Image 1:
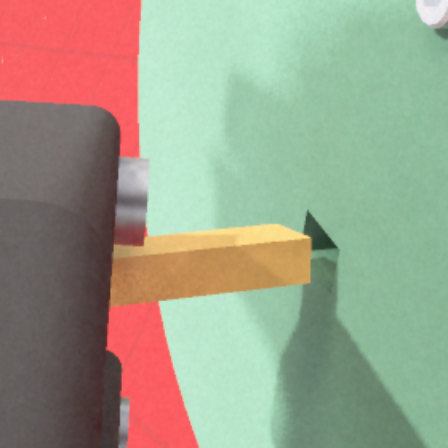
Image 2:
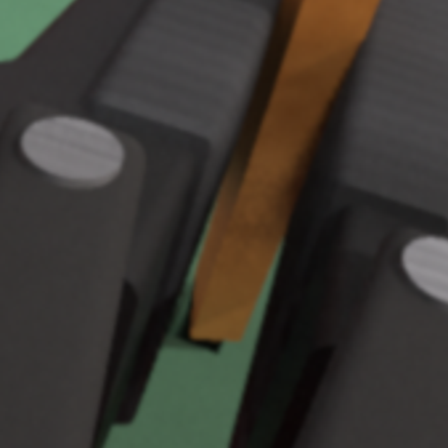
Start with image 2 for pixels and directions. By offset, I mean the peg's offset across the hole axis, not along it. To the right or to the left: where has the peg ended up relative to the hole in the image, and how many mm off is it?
To the right, 1 mm
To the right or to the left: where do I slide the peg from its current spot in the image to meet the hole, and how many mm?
To the left, 1 mm
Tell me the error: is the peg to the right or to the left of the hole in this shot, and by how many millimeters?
To the right, 1 millimeter
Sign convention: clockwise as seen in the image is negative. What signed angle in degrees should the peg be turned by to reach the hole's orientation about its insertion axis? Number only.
-20
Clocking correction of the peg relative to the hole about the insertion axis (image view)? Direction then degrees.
CW 20 deg
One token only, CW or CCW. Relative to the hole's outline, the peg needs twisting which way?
CW
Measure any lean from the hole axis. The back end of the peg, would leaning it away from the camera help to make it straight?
Yes
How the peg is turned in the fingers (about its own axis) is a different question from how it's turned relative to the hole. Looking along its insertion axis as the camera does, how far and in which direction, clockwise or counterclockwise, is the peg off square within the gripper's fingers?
It's 14° counterclockwise off square in the fingers.
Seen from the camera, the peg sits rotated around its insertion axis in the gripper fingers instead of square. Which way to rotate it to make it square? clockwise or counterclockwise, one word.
clockwise
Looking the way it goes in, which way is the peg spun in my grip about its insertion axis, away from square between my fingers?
Counterclockwise
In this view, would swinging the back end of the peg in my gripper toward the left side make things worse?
No
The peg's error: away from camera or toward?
Toward the camera.
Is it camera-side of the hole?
Yes.
